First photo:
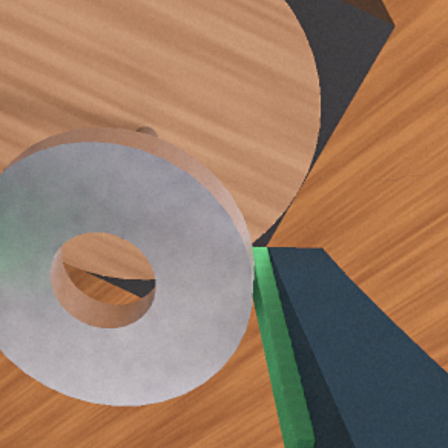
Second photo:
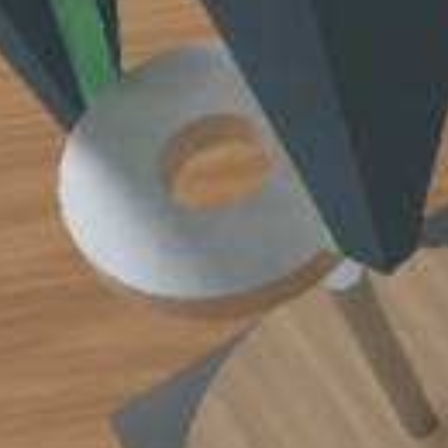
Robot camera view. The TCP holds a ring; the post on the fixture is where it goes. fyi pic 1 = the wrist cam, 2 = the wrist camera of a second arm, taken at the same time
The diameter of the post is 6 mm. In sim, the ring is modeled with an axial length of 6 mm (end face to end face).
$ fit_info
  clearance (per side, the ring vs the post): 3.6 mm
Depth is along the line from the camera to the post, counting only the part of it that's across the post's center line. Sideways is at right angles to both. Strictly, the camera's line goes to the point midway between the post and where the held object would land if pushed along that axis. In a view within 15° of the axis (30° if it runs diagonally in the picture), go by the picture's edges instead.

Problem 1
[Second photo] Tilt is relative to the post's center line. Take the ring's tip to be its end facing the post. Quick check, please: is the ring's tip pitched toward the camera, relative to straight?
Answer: No
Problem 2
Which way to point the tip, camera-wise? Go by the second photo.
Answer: Toward the camera.
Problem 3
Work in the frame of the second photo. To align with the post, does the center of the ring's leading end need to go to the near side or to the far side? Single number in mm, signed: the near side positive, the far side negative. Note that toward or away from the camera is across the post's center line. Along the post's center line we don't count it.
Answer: -4
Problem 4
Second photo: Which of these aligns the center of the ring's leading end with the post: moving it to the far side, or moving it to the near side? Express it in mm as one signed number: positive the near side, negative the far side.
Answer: -4
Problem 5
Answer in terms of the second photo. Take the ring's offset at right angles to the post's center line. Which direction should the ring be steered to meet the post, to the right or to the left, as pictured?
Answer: It should be steered to the right.
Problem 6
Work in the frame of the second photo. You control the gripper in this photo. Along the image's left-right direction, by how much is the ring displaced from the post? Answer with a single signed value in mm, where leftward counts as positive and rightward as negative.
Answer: +8 mm
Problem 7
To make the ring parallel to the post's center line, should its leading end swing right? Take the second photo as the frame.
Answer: yes
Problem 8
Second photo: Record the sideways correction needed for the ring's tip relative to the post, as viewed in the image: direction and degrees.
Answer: Right, 5°
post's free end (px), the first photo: (129, 224)
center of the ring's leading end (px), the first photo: (111, 259)
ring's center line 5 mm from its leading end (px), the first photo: (103, 278)
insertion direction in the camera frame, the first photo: [0.11, -0.27, 0.96]
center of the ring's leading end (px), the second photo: (226, 188)
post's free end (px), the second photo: (341, 271)
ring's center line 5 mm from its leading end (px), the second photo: (216, 164)
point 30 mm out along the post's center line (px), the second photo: (274, 143)
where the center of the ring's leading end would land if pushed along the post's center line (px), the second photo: (305, 319)
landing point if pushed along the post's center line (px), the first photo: (129, 176)
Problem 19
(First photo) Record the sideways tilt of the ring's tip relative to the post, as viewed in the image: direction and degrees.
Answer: Right, 6°
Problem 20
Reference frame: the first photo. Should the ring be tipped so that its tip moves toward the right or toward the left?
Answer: Its tip should move toward the left.
